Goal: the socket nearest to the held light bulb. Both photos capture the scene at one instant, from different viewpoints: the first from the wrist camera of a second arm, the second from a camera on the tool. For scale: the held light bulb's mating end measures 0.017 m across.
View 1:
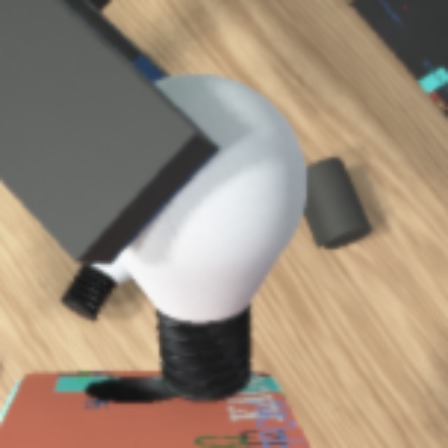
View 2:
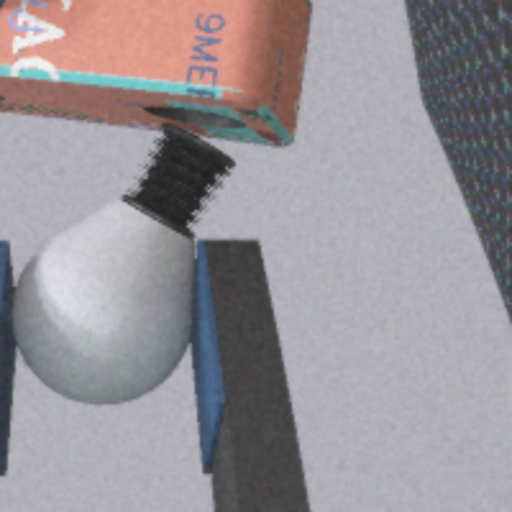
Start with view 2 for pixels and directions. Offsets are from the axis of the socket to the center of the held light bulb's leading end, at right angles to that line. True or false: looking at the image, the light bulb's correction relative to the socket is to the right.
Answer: False
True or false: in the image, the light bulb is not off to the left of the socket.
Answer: True
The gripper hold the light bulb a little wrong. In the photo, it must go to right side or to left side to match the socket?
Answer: Left side
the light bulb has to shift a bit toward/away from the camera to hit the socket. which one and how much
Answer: toward, 13.3 mm
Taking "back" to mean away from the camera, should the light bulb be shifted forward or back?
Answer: forward
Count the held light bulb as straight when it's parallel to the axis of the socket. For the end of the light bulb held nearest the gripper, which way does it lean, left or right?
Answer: left
